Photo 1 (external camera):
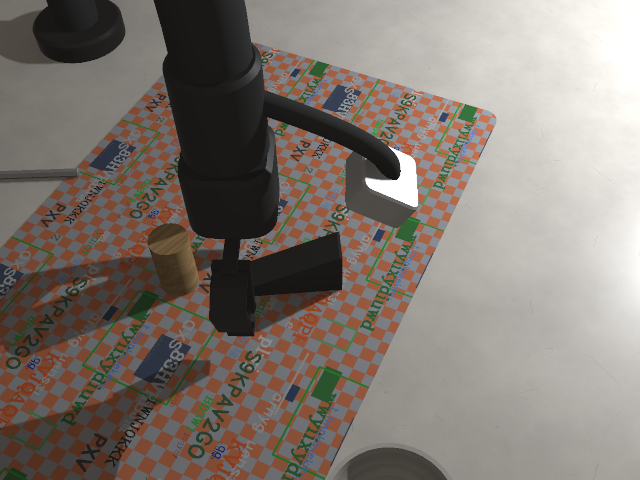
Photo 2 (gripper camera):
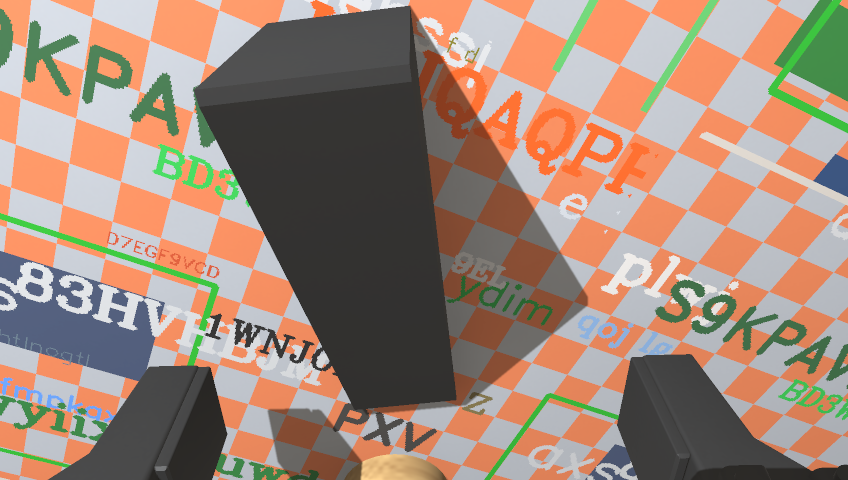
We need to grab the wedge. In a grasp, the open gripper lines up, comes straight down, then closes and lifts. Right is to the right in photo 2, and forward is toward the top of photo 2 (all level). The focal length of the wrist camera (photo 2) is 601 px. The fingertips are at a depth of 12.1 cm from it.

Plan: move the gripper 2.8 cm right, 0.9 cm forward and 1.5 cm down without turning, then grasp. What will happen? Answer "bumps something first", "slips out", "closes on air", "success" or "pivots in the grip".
bumps something first

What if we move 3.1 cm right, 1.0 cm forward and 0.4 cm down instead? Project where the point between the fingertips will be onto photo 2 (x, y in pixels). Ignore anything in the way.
[575, 345]

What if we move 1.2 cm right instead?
[480, 395]

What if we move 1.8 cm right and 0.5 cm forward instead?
[511, 376]
